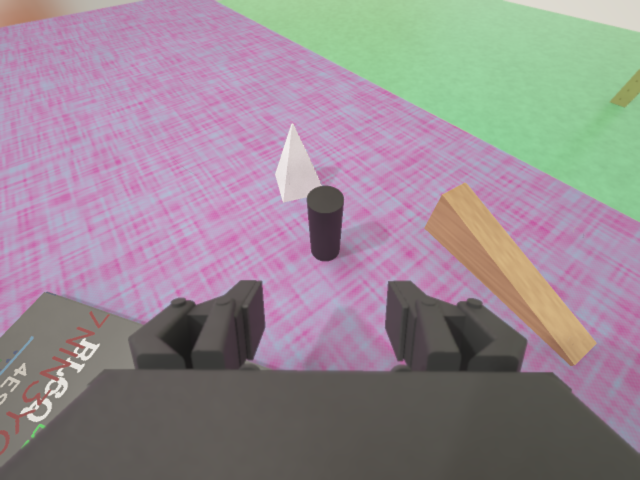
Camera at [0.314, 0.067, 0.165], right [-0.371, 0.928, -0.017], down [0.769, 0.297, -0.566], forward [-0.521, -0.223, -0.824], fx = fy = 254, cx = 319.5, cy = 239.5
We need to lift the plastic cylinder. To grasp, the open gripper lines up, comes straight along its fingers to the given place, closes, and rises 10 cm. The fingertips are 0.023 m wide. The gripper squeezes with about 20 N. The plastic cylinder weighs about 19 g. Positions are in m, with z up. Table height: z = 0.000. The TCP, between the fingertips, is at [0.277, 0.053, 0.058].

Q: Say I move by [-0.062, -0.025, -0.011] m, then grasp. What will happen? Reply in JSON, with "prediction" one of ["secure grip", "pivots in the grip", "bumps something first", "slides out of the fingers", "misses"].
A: {"prediction": "secure grip"}
